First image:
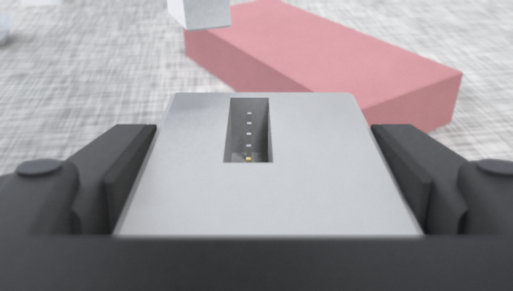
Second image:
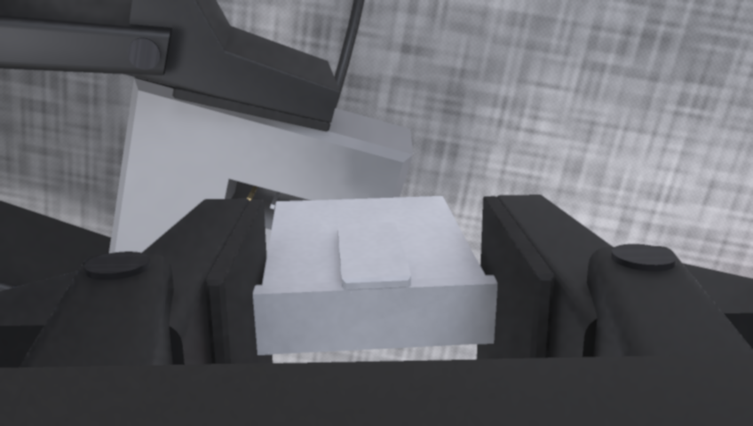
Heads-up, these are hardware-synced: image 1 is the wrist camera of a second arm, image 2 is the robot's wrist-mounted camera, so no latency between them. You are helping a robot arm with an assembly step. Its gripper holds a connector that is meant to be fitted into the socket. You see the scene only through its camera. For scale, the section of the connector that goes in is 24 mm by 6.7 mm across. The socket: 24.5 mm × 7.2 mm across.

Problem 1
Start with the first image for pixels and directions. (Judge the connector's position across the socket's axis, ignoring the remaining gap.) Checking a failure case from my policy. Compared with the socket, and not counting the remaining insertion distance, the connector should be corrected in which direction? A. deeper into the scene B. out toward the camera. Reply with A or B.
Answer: B
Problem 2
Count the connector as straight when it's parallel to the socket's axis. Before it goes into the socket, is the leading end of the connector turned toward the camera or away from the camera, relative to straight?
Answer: toward
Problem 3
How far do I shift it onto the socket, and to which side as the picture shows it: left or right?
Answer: 8 mm to the right
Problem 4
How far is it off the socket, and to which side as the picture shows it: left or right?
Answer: 8 mm to the left
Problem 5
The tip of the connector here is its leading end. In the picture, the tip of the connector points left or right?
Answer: right
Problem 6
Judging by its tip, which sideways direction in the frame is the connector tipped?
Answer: Right
